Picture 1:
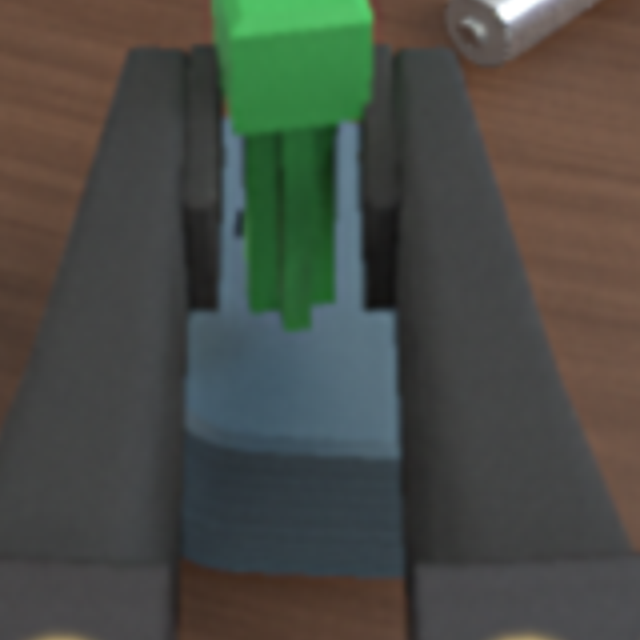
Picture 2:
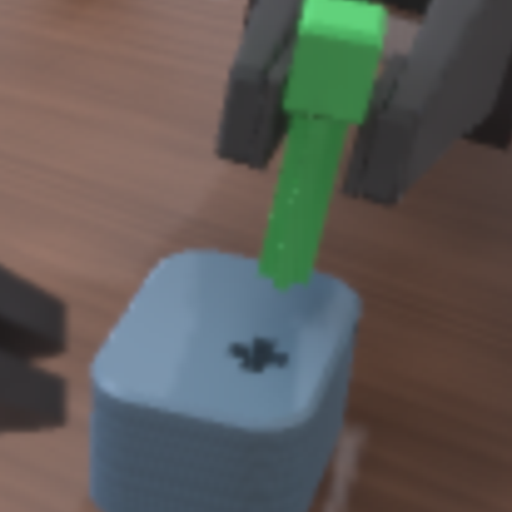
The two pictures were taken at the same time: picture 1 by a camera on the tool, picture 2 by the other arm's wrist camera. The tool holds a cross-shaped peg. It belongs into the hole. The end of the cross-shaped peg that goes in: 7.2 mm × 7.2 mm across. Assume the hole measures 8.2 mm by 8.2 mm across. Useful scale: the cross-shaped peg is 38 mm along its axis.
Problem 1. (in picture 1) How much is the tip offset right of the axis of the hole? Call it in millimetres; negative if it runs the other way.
+1.9
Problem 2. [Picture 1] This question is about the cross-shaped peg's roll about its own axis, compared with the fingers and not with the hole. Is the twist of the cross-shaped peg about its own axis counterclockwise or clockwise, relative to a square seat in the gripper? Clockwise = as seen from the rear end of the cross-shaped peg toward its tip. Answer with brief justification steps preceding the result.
Across its tip, its midline runs from (248, 304) to (332, 293)
Square in the fingers, that would run from (247, 298) to (333, 298)
So it's rolled about 10° counterclockwise
Final answer: counterclockwise
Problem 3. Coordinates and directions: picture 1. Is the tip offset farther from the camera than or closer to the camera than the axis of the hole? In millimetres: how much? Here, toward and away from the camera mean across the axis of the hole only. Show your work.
Picture 1: tip at (290, 299), hole at (279, 226)
Picture 2: tip at (283, 275), hole at (257, 354)
Let g be the gap along the axis, d the offset away from picture 1's camera, and s the offset to the right in picture 1
s ≈ 1.9 mm
In picture 1 it looks -6.1 mm out along the axis: 0.66 g + 0.76 d - 0.01 s = -6.1
In picture 2 it looks 11.1 mm out along the axis: 0.83 g - 0.53 d + 0.19 s = 11.1
Solving: g = 5.0 mm, d = -12.4 mm
Final answer: closer, 12.4 mm
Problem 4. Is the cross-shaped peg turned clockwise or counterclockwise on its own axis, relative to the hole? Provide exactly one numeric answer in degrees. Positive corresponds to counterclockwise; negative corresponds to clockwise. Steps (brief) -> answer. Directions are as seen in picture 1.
Across its tip, its midline runs from (248, 304) to (332, 293)
Matched to the hole, that would run from (247, 298) to (333, 298)
So it's rolled about 10° counterclockwise
Final answer: +10
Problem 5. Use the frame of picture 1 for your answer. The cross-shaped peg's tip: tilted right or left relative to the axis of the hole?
right
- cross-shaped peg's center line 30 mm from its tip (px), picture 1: (289, 49)
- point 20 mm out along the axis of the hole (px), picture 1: (303, 75)
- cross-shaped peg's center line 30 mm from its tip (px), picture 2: (331, 72)
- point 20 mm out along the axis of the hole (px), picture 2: (272, 222)
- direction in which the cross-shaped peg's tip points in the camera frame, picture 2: [-0.10, 0.71, 0.70]
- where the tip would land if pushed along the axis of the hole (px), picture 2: (279, 307)
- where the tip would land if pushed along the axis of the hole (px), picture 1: (284, 333)
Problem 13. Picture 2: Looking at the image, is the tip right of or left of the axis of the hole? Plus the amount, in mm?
right, 2.2 mm
